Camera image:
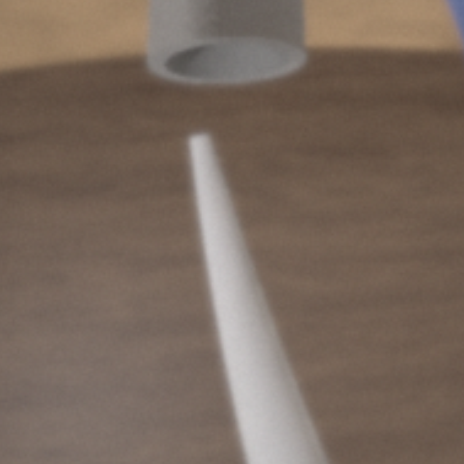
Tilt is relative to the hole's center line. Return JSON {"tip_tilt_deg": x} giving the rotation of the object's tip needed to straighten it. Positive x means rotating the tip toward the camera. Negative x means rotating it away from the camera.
{"tip_tilt_deg": -2}

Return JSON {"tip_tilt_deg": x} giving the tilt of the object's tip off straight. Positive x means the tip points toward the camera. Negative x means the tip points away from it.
{"tip_tilt_deg": 2}

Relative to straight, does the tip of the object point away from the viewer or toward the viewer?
toward

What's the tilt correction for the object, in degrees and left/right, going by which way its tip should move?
10° right

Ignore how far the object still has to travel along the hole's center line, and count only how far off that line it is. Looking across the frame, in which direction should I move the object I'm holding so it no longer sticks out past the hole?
To the right.

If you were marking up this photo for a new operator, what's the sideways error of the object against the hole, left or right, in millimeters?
Left, 3.1 mm

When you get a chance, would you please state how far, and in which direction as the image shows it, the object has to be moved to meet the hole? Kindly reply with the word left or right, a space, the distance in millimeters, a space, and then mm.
right 3.1 mm
